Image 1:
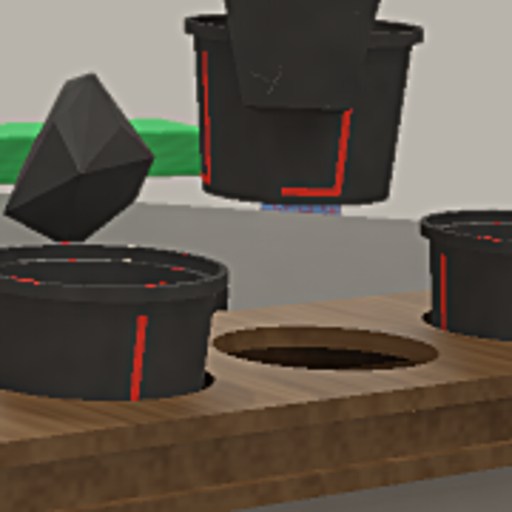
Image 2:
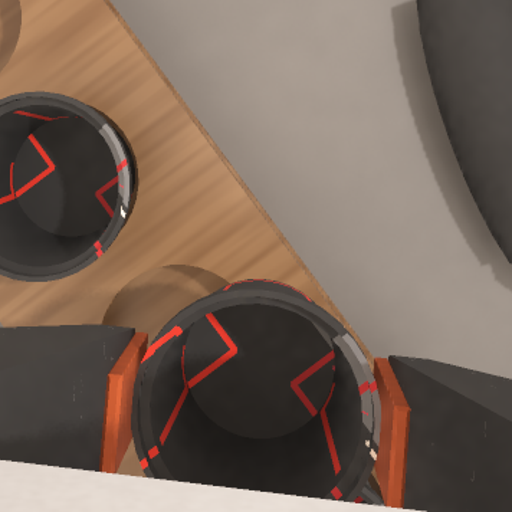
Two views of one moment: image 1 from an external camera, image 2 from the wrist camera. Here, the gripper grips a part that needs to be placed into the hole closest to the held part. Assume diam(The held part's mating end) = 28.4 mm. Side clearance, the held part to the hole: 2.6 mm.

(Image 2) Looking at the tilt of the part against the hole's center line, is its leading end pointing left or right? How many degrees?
0 degrees
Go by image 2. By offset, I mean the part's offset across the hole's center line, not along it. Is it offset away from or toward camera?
Toward
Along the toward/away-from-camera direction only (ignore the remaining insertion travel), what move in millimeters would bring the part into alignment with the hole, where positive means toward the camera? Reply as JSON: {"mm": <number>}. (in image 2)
{"mm": -8}
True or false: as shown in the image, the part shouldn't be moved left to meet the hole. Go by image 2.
False
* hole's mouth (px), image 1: [325, 347]
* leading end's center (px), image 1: [295, 193]
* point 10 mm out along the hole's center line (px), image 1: [328, 280]
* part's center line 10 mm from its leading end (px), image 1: [298, 127]
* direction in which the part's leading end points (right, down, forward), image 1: [-0.04, 0.98, 0.21]
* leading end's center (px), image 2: [259, 360]
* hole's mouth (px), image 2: [179, 347]
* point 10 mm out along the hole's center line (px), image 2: [172, 363]
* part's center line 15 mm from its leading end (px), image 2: [256, 390]
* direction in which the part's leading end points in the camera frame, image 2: [0.07, 0.05, 1.00]
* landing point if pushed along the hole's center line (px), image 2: [261, 328]
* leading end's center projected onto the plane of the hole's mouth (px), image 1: [288, 325]
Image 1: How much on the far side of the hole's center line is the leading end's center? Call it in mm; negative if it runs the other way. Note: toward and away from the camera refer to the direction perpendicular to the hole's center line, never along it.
+16
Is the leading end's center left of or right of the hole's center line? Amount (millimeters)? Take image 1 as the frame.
6 mm left
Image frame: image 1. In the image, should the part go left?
No
